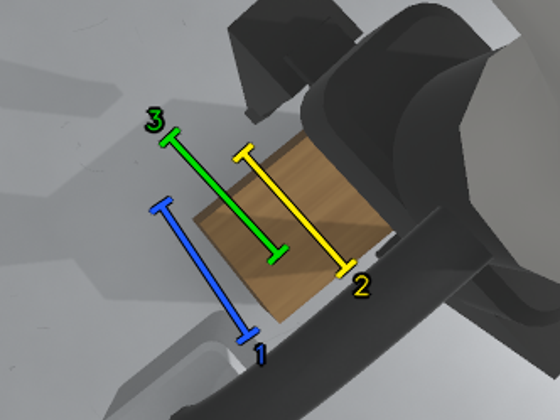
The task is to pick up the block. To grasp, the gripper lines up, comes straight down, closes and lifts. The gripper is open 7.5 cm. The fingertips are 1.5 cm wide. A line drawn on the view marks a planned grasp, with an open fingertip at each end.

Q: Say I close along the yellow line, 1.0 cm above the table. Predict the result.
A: It's held firmly, and lifts cleanly.
